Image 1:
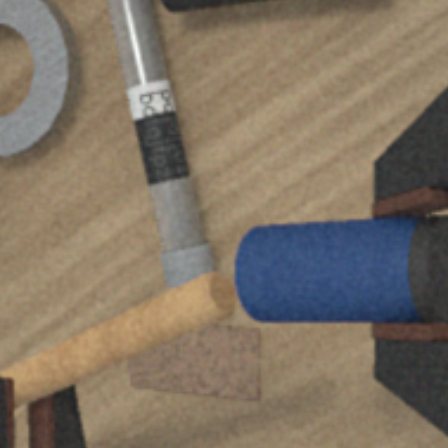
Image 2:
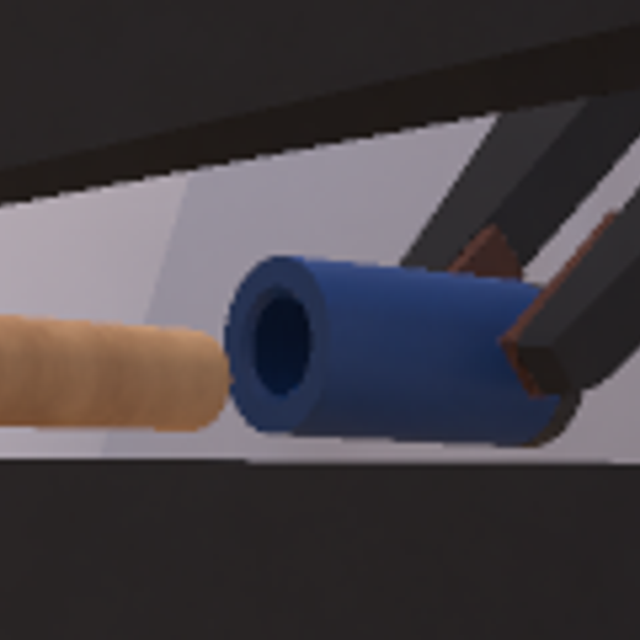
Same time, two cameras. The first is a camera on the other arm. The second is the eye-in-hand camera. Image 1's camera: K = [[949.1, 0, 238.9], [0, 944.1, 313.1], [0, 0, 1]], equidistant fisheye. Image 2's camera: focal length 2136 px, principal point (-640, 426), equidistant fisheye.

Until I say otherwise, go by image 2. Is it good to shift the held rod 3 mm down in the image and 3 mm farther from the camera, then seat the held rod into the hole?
No. That move goes the wrong way. Tilt the held rod's tail end 18.9 degrees farther from the camera, pivoting on its tip. Shift the held rod 3 mm up in the image and 3 mm farther from the camera. Then guide it straight in.
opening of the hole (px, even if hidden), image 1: (263, 273)
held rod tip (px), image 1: (222, 292)
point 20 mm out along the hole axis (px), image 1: (157, 277)
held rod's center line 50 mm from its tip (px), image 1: (25, 382)
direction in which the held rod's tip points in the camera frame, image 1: [0.75, -0.32, -0.58]
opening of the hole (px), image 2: (275, 344)
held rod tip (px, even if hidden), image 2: (195, 380)
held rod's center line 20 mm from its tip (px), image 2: (29, 372)
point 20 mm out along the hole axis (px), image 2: (66, 329)
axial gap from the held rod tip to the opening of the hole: 10 mm
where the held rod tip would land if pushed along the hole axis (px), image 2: (294, 387)
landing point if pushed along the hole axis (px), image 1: (276, 292)
